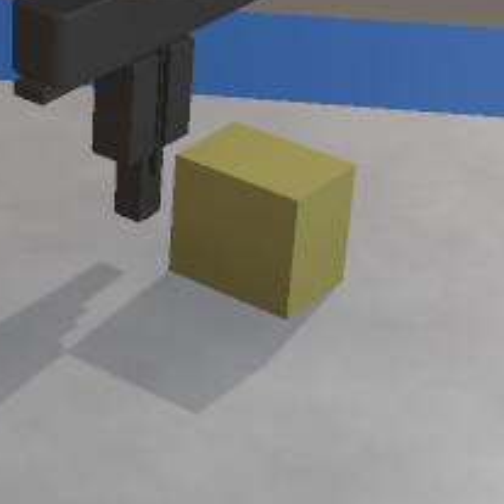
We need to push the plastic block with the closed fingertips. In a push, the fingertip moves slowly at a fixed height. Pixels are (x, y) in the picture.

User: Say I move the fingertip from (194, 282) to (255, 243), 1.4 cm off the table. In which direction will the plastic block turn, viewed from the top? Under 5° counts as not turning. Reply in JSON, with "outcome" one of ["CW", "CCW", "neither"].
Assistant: {"outcome": "neither"}

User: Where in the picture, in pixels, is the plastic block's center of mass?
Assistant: (260, 218)

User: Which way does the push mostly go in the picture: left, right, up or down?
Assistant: right
